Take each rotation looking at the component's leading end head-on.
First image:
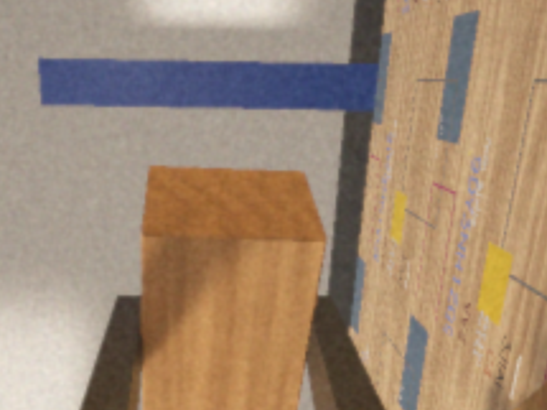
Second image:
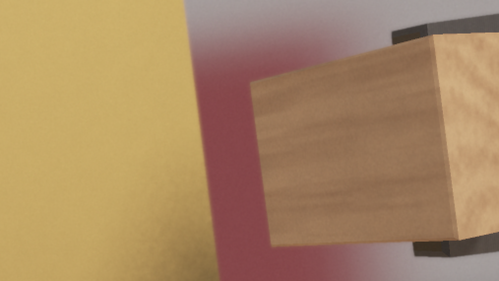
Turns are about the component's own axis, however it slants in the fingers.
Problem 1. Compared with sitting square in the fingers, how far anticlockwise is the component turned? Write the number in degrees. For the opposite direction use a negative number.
+2
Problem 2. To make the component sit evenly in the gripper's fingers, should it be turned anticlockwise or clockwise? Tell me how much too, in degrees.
clockwise, 2 deg
